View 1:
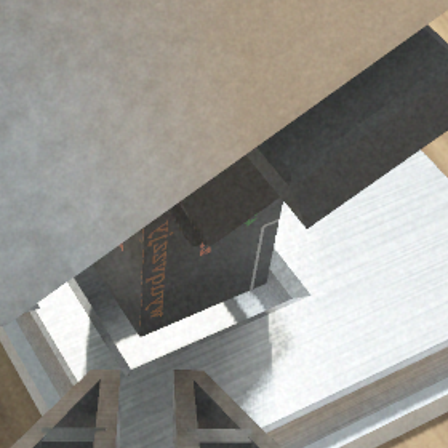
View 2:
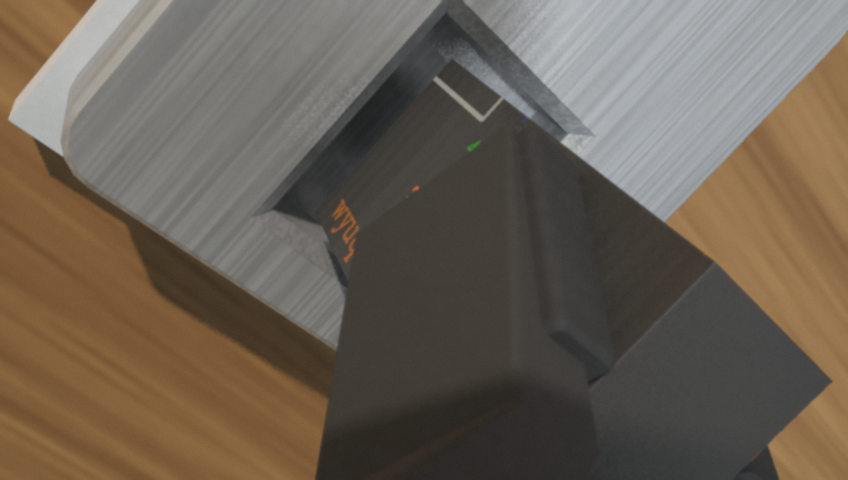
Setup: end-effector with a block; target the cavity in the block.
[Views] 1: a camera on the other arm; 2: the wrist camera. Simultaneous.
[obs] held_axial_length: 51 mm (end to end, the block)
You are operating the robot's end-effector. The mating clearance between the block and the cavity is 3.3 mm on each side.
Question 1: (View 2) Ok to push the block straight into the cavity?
Yes. It's lined up and straight, so slide it straight in.
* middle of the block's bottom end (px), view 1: (179,275)
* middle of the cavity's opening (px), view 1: (179,275)
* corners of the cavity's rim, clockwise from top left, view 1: (67,260), (222,198), (294,291), (131,362)
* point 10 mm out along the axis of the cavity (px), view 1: (183,235)
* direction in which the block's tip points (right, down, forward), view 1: [-0.01, 0.55, 0.84]
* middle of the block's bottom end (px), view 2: (430,176)
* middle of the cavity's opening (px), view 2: (430,176)
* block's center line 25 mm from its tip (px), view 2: (509,272)
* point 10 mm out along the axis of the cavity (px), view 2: (457,209)
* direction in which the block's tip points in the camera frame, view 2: [-0.29, -0.42, 0.86]
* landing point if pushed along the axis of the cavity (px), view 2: (429,176)
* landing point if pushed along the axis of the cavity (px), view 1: (179,275)
